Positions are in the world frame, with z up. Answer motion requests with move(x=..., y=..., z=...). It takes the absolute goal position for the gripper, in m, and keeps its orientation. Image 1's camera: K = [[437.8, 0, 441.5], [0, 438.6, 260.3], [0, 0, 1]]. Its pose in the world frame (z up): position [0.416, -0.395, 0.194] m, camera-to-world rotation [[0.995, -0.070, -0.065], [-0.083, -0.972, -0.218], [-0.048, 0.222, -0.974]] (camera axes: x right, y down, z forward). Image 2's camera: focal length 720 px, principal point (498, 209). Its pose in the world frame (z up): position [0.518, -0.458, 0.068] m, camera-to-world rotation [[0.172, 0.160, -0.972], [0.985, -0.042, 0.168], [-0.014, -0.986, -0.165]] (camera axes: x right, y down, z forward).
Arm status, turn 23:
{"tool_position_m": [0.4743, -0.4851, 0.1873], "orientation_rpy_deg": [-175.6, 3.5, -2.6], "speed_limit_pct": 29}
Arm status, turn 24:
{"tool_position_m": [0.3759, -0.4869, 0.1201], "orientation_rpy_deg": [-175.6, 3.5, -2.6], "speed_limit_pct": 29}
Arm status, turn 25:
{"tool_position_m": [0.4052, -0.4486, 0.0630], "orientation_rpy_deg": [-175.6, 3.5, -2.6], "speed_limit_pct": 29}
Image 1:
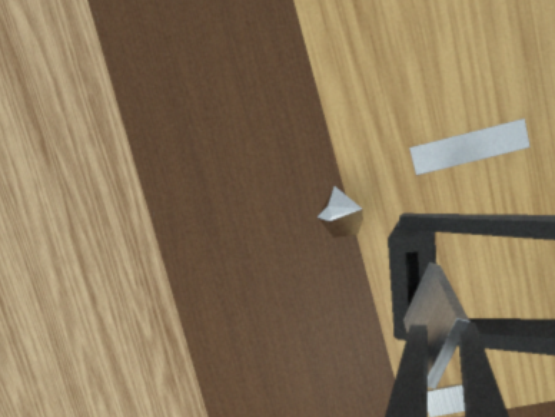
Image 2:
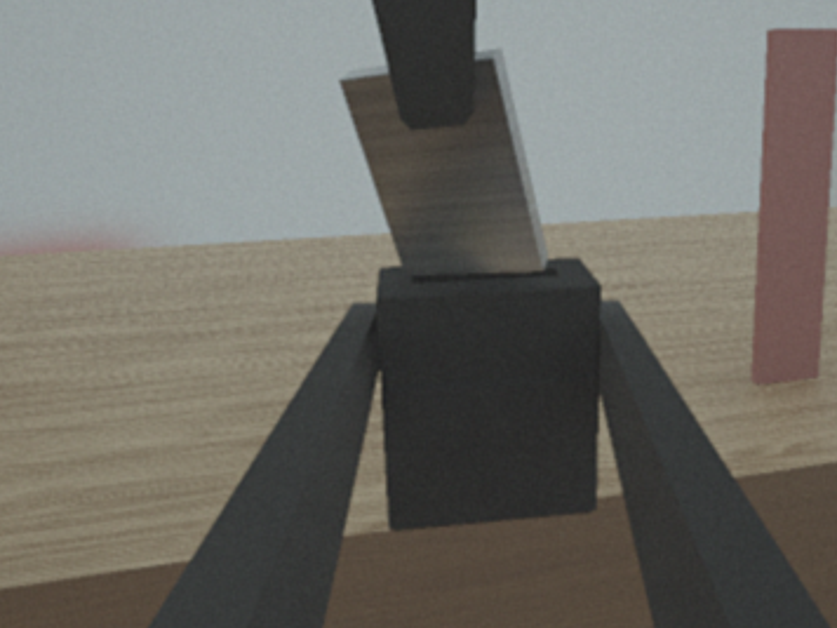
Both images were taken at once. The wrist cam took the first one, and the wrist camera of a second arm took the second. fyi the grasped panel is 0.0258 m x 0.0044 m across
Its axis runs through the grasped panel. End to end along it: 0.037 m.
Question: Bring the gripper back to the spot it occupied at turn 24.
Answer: move(x=0.3759, y=-0.4869, z=0.1201)
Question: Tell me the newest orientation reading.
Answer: [-175.6, 3.5, -2.6]
